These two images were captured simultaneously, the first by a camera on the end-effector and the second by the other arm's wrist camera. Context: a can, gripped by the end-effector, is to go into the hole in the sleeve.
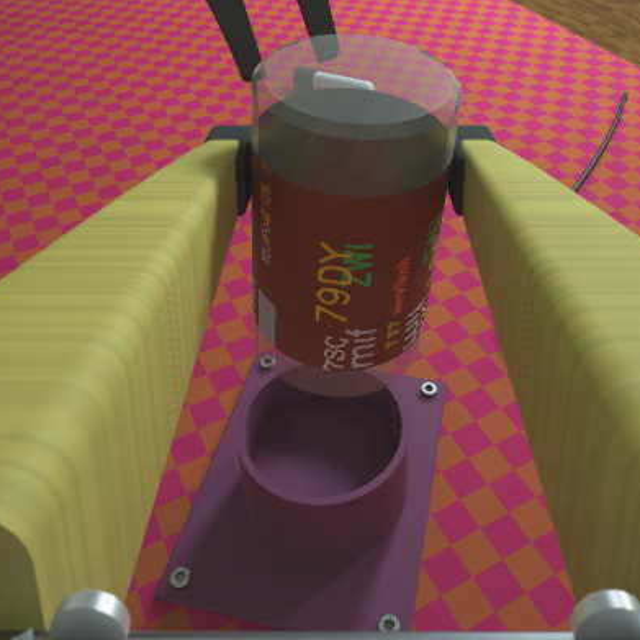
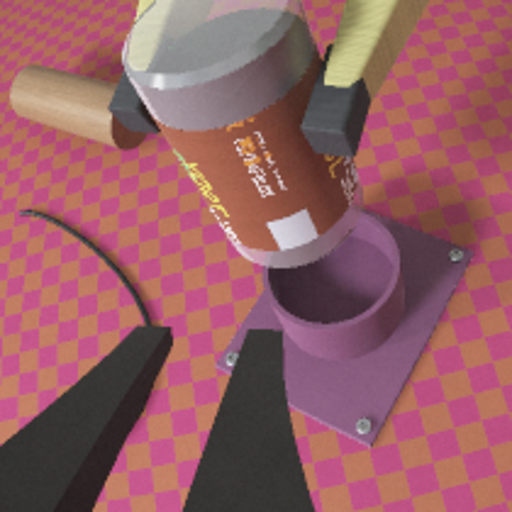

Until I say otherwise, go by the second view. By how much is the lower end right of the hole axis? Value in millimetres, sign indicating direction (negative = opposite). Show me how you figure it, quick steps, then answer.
Lower end at [295, 210], hole at [330, 265]
Gap along the axis ≈ 33.6 mm
Pushed straight in, it lands at [316, 266]
Its miss has a component of 13.4 px left
Scale that way ≈ 2.94 px/mm
Offset = 13.4 / 2.94 = 4.6 mm
Answer: -4.6
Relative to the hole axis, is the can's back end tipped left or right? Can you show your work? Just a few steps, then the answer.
Lower end at [295, 210]
50 mm back along its center line: [239, 90]
If it were straight, that would be at [254, 92]
The difference has a component of 14.0 px left
At about 4.17 px/mm, that's 14.0 / 4.17 = 3.4 mm
Its back end leans asin(3.4 / 50) = 4° that way, so its lower end points right
Answer: left
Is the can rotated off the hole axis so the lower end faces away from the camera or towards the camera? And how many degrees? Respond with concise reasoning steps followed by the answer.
If it were straight, the can would be seen about 37° from end-on
It's seen about 40° from end-on
Its back end leans 40 - 37 = 3° away from the camera, so its lower end points towards the camera
Answer: towards, 3°
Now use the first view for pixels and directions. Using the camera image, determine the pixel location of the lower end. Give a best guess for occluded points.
[336, 333]
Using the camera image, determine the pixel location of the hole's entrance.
[323, 423]
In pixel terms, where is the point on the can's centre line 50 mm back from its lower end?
[350, 171]
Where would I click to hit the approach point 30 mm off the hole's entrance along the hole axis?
[318, 347]
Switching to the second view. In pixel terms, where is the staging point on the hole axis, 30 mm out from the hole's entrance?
[313, 216]
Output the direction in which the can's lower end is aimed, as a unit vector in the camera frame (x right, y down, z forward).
[0.16, 0.54, 0.82]
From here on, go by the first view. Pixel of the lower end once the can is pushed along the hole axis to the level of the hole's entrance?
[340, 419]
